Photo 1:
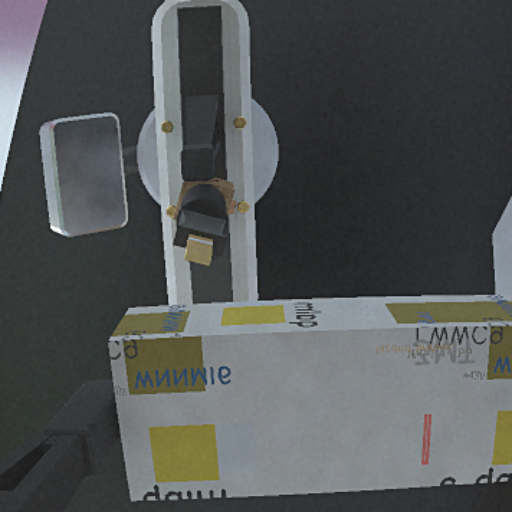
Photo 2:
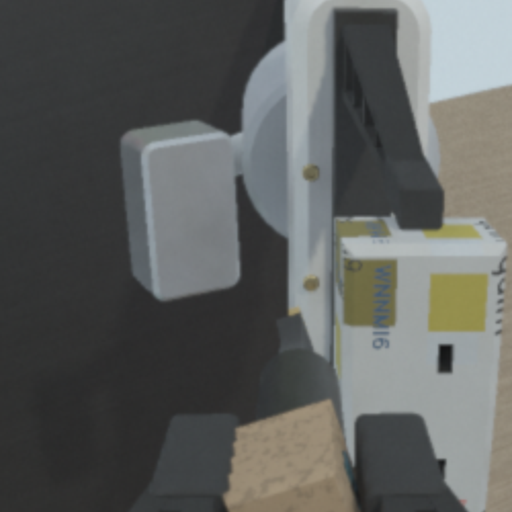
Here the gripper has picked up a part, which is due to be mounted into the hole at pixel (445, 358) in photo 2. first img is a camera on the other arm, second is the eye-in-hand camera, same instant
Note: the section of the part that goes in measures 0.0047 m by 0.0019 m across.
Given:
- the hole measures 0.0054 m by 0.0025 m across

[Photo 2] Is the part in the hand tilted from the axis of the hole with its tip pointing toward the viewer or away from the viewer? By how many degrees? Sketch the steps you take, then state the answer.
If it were straight, the part would be seen about 20° from end-on
It's seen about 16° from end-on
Its rear end leans 20 - 16 = 4° toward the viewer, so its tip points away from the viewer
Answer: Away, 4°

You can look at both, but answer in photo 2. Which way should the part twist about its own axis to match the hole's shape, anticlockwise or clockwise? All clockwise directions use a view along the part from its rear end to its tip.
Clockwise

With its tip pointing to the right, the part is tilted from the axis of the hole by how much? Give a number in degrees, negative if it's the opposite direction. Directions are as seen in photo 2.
1

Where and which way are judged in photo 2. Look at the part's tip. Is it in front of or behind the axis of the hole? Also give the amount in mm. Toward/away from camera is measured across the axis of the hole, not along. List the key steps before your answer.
Photo 2: tip at [298, 319], hole at [445, 358]
Photo 1: tip at [198, 258], hole at [249, 392]
Let g be the gap along the axis, d the offset away from photo 2's camera, and s the offset to the right in photo 2
s ≈ -22.6 mm
In photo 2 it looks -16.9 mm out along the axis: 0.41 g + 0.9 d + 0.14 s = -16.9
In photo 1 it looks 23.7 mm out along the axis: 0.38 g - 0.21 d - 0.9 s = 23.7
Solving: g = 0.3 mm, d = -15.4 mm
Answer: In front, 15.4 mm

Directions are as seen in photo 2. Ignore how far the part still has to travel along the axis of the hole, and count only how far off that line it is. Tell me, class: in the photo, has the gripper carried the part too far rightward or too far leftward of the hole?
It has carried it too far leftward.

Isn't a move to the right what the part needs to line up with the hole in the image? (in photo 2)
Yes

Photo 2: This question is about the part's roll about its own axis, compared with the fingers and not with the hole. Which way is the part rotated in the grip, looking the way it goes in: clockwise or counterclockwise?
counterclockwise

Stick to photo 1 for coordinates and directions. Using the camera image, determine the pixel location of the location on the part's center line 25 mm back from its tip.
[200, 231]

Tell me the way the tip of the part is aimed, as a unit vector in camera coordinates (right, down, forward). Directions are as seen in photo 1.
[0.13, 0.44, -0.89]

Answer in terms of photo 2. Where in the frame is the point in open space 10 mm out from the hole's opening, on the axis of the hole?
[455, 380]

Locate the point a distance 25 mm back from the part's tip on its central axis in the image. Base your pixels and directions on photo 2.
[299, 366]

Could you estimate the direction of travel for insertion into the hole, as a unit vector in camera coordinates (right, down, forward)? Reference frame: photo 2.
[0.01, -0.48, 0.88]

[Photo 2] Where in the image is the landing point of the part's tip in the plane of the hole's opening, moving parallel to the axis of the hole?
[298, 318]

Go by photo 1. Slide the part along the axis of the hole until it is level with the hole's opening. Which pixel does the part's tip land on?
[197, 258]
